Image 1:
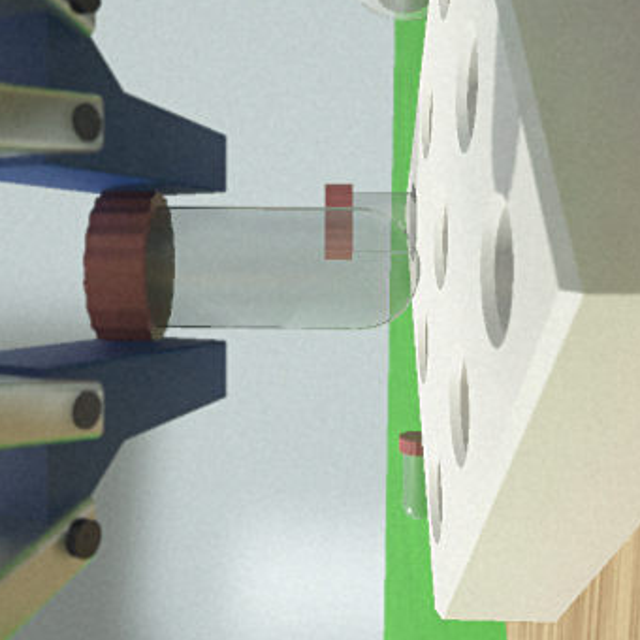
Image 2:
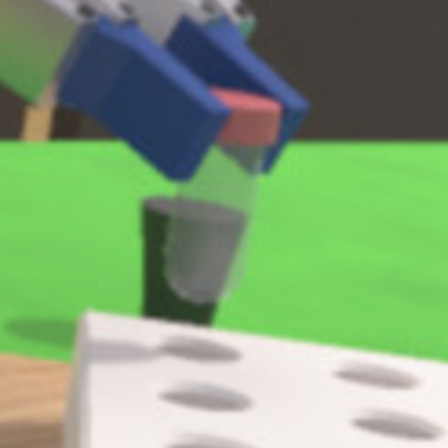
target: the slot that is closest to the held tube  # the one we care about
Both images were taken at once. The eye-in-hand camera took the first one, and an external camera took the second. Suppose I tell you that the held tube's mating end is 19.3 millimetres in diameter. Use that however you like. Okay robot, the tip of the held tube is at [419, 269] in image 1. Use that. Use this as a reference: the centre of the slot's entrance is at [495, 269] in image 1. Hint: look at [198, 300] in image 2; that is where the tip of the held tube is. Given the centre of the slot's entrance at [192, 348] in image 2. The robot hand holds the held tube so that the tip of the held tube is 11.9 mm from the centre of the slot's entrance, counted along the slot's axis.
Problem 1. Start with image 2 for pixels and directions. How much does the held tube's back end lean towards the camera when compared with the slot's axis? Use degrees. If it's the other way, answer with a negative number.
0
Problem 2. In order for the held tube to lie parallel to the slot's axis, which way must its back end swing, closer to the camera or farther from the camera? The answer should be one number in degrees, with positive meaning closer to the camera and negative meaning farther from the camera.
0
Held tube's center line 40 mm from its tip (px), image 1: [165, 266]
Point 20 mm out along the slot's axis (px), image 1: [367, 269]
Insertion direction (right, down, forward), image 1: [1.00, 0.00, -0.05]
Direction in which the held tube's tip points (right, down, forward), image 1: [1.00, 0.01, -0.04]
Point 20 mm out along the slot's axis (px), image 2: [206, 268]
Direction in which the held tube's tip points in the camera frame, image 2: [-0.15, 0.96, 0.23]
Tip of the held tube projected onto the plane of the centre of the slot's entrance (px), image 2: [190, 347]
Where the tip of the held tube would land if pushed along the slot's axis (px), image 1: [496, 269]
